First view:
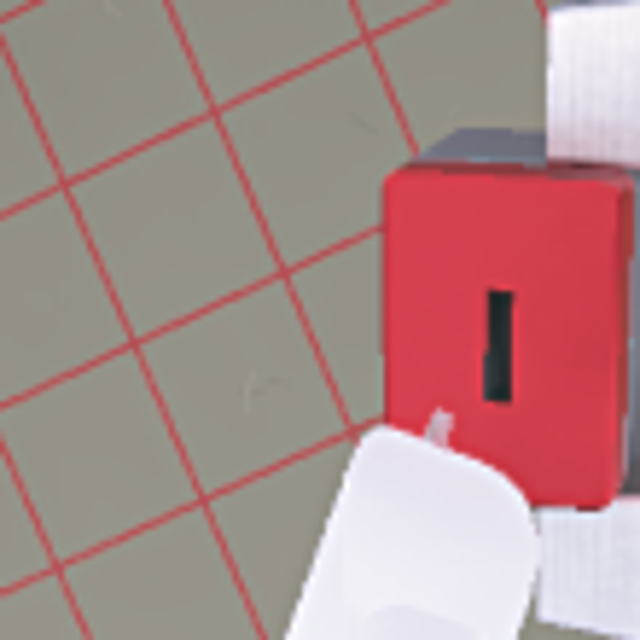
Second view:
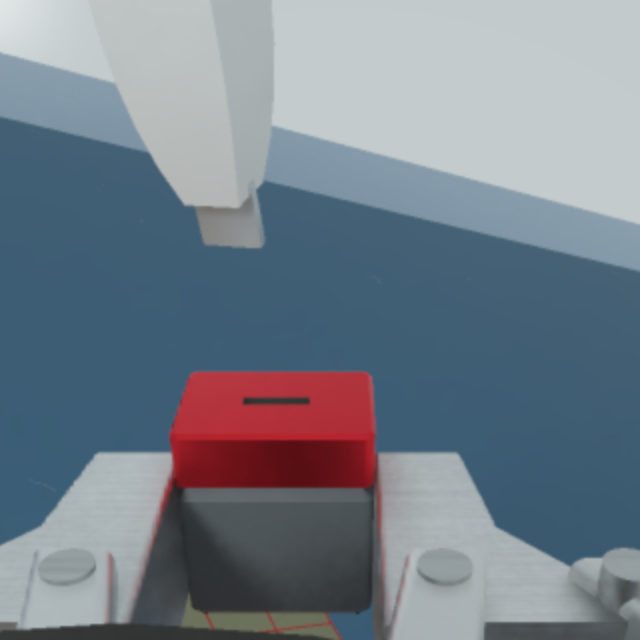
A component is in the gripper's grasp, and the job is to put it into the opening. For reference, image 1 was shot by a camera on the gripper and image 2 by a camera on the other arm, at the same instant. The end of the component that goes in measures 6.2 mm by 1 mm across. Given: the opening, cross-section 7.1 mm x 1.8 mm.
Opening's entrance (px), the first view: (498, 346)
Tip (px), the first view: (424, 458)
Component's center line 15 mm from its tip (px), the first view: (413, 557)
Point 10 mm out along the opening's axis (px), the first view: (468, 380)
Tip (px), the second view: (234, 244)
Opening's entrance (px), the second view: (276, 401)
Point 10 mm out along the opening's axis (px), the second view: (271, 308)
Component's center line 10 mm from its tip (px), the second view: (212, 137)
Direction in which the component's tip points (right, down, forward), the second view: [0.11, 0.71, 0.70]
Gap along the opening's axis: 16 mm
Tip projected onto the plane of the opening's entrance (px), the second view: (245, 394)
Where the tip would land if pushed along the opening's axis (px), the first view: (475, 399)

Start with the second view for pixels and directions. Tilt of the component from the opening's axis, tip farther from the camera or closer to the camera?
Farther

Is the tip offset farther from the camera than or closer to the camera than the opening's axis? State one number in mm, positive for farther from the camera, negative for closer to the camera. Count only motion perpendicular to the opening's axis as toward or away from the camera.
+2

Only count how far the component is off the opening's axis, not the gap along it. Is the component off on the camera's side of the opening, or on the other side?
the other side

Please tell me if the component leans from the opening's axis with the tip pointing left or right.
Right

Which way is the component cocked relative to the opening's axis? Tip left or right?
Right

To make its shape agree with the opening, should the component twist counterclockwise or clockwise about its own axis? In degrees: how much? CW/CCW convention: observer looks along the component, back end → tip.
21° counterclockwise

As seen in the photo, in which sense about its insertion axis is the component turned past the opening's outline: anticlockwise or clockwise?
clockwise

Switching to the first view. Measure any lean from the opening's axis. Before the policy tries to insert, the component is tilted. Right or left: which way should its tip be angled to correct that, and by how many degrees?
Right, 9 degrees

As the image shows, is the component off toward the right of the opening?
No

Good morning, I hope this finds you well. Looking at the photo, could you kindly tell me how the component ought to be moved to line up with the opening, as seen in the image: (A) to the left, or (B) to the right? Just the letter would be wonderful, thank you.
B
